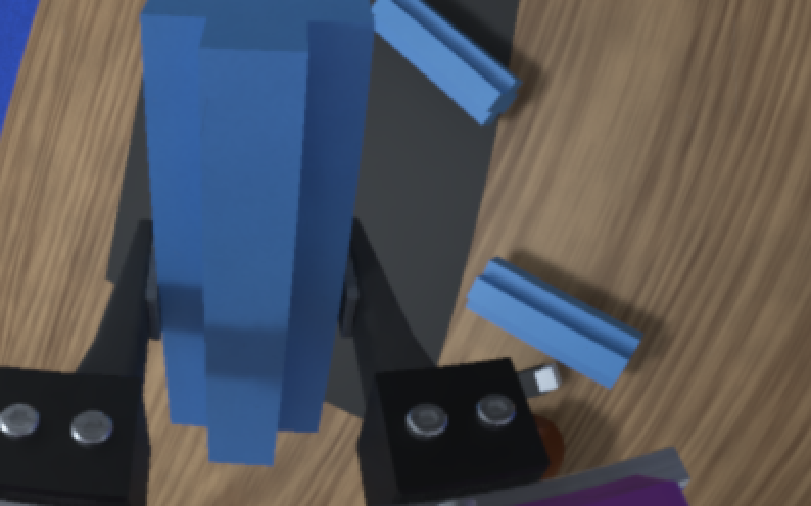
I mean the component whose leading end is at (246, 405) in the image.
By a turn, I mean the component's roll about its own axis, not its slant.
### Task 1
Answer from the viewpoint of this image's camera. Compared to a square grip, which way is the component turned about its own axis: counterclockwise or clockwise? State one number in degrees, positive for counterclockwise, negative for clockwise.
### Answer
-5.3
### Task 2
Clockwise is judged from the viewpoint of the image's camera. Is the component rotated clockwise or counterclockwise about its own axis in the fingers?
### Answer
Clockwise
